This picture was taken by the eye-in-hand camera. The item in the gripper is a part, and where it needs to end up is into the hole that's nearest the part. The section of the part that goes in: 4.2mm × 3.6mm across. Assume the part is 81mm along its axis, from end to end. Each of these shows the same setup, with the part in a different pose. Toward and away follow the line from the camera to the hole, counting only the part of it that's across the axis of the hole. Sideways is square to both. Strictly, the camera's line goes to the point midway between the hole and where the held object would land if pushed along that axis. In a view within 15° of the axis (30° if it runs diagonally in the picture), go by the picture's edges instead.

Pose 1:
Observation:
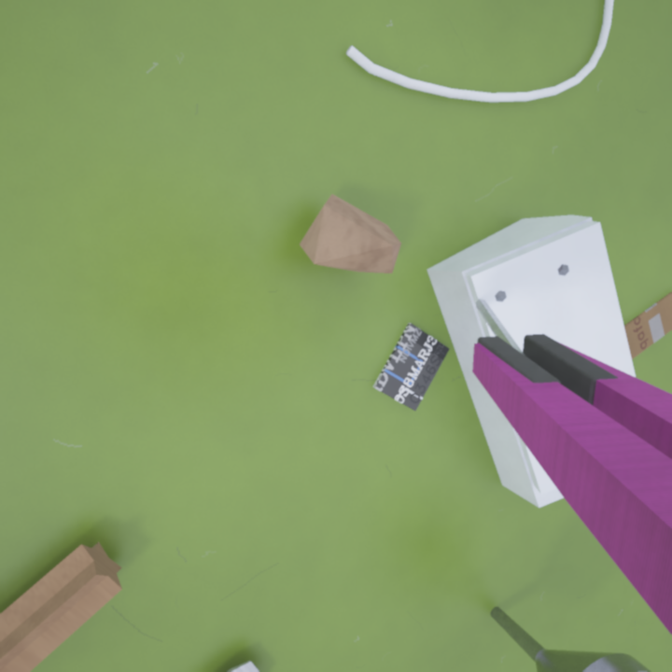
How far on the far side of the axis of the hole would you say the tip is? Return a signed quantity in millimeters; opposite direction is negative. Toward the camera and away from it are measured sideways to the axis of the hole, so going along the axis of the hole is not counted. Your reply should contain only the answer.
-6
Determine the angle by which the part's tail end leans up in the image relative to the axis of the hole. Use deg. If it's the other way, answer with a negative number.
-8
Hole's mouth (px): (500, 296)
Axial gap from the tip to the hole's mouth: 0 mm

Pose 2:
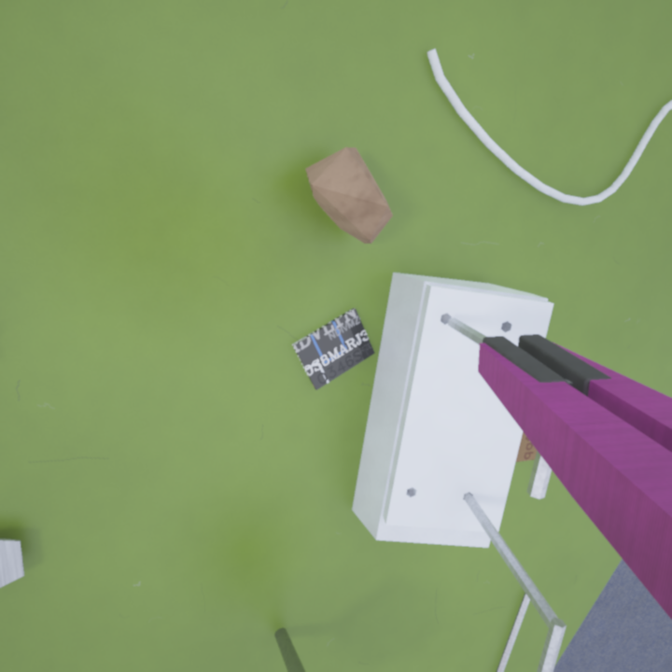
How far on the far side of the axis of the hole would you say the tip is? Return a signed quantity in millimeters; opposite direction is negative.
0
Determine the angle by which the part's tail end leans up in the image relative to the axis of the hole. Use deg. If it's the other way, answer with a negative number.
0
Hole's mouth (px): (445, 318)
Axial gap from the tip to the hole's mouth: 7 mm

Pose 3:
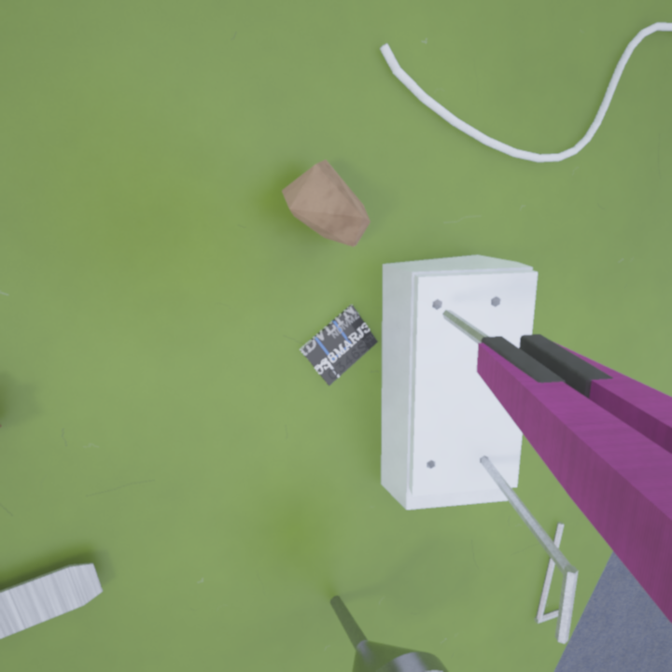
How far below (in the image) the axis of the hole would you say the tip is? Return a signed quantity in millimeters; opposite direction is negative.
-1
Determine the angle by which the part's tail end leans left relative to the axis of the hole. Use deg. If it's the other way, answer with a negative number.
-1
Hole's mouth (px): (437, 304)
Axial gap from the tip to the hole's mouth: 21 mm

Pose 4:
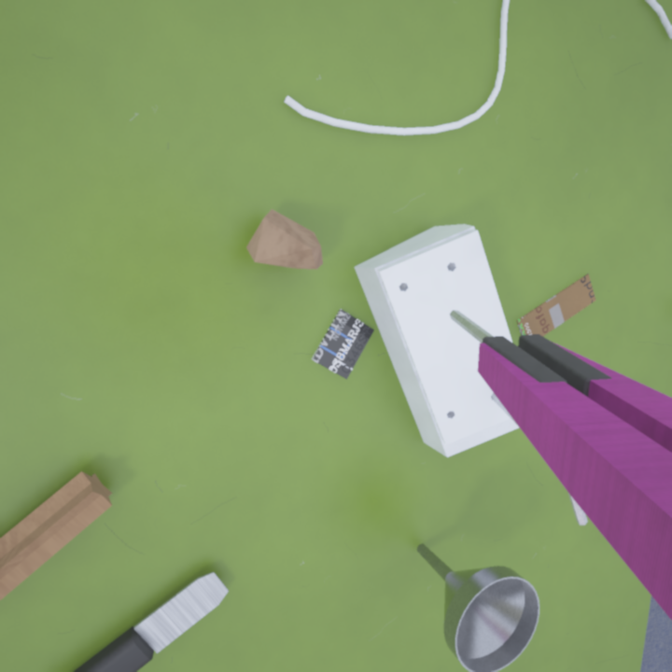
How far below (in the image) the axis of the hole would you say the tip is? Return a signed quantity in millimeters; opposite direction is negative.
-2
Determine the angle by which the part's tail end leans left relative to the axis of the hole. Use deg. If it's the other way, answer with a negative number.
0
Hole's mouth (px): (403, 287)
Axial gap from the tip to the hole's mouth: 62 mm

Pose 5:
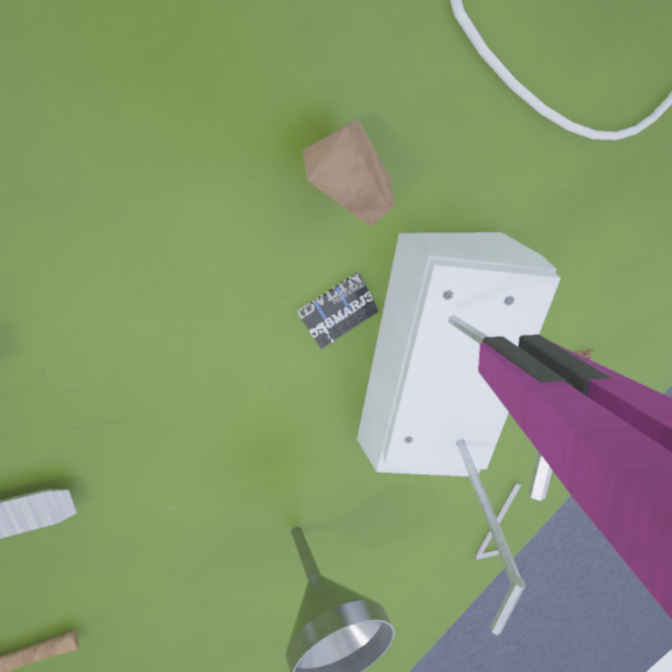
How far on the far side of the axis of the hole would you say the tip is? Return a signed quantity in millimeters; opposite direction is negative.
+4
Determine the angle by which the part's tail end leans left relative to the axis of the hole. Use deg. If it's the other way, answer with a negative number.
-11
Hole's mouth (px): (448, 295)
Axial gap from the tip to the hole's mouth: 11 mm

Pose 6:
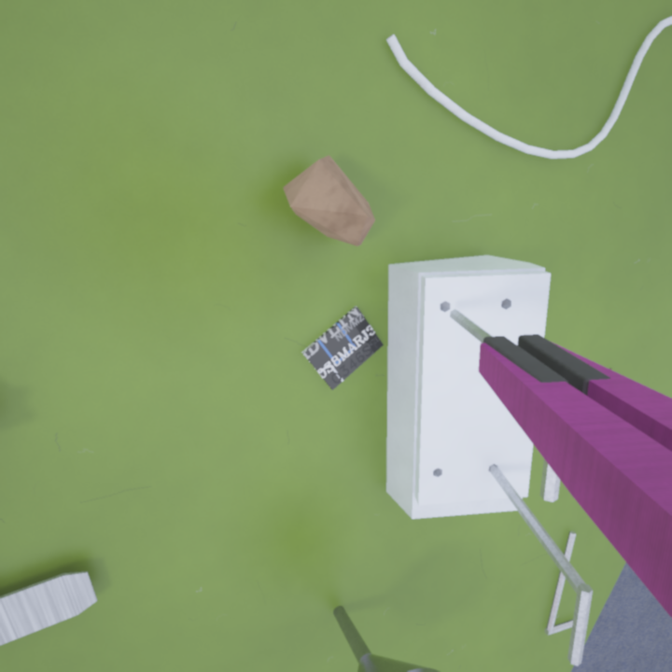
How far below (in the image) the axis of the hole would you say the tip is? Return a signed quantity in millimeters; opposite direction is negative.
0
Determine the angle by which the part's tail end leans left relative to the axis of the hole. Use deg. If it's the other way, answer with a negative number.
0
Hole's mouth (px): (445, 306)
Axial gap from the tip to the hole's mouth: 12 mm

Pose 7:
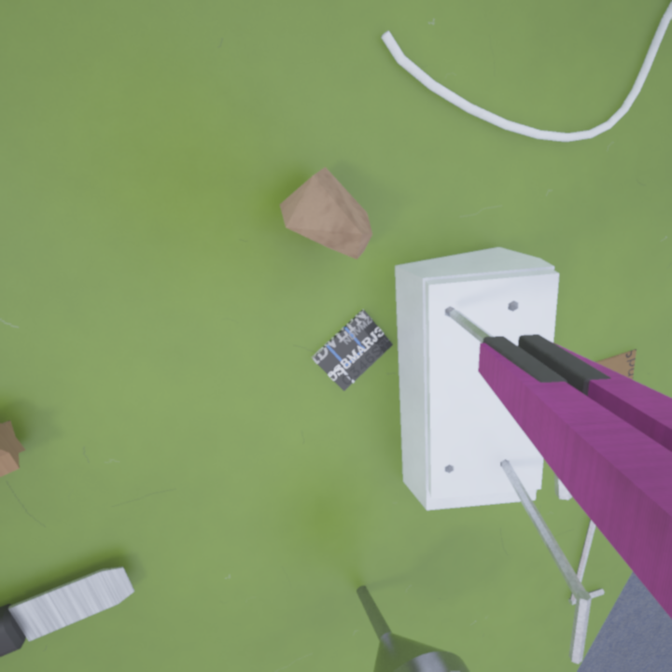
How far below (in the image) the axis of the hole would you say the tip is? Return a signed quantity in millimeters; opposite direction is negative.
-3
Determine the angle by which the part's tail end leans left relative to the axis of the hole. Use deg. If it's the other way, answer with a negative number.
-3
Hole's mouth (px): (449, 311)
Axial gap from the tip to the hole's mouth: 10 mm

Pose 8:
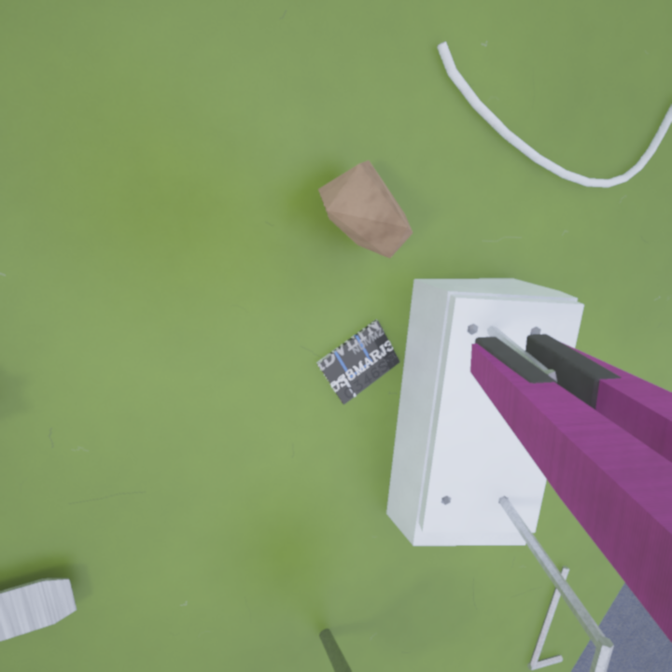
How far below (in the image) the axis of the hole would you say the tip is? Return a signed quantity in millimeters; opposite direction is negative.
0
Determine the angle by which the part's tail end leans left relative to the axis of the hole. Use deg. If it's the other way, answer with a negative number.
+13
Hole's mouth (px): (472, 329)
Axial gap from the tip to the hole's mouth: 2 mm
